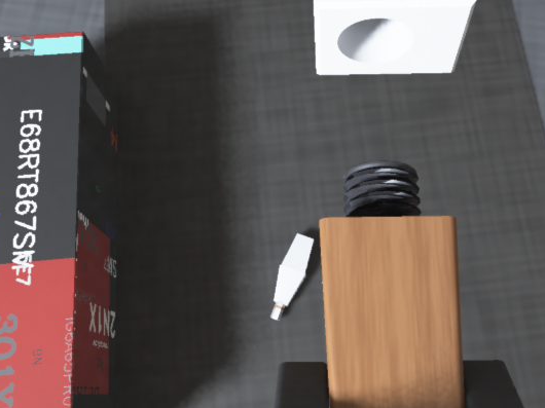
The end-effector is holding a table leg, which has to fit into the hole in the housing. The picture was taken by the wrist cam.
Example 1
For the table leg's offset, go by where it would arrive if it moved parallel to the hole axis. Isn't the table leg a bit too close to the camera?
No
